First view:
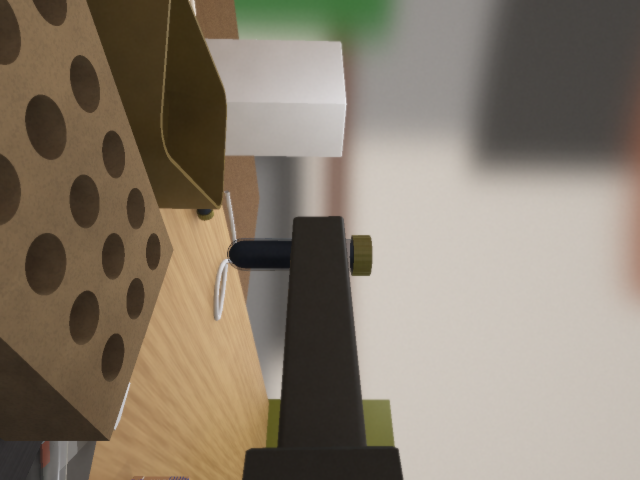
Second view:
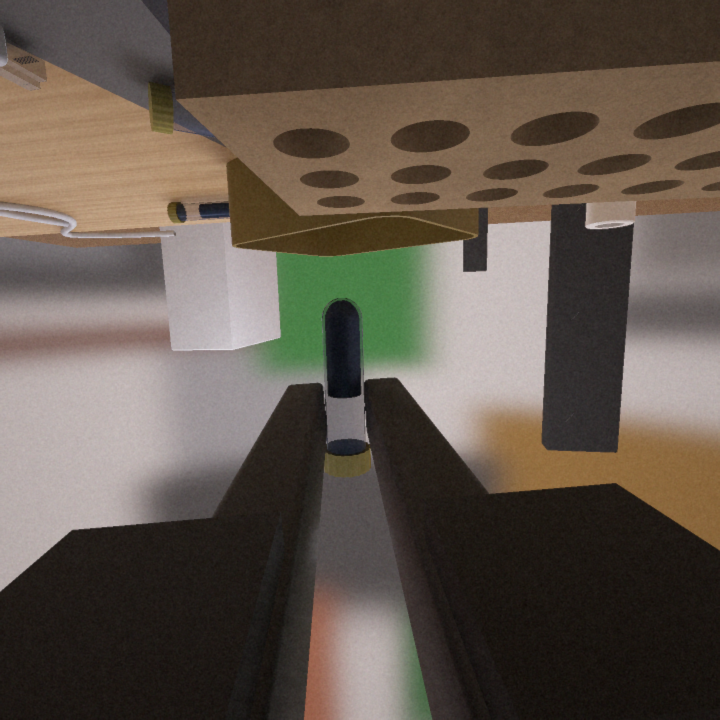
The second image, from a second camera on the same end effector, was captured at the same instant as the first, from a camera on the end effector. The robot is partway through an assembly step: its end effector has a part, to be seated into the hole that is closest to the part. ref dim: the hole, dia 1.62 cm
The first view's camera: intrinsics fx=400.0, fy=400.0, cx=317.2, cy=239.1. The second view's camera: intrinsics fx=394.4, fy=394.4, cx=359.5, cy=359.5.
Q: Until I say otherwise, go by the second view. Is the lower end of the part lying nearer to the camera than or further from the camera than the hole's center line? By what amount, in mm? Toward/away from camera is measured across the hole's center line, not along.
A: 0 mm
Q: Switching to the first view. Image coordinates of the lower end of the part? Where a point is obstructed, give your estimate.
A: (227, 254)
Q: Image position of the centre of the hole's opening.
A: (153, 251)
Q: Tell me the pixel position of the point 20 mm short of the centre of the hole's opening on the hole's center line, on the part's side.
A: (199, 252)
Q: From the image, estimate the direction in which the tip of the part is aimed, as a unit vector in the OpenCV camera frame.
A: [-1.00, -0.01, -0.02]
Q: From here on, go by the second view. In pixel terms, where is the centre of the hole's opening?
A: (340, 202)
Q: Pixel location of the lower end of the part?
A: (341, 297)
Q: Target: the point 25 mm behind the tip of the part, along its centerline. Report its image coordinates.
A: (343, 368)
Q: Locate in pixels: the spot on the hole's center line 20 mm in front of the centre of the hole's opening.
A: (342, 263)
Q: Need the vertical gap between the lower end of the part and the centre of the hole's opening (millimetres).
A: 32
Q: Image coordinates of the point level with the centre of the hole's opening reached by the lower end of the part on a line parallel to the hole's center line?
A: (338, 202)
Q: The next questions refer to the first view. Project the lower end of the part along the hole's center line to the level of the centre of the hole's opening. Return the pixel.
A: (154, 253)
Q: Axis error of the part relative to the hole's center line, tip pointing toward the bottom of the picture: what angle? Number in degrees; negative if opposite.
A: 0
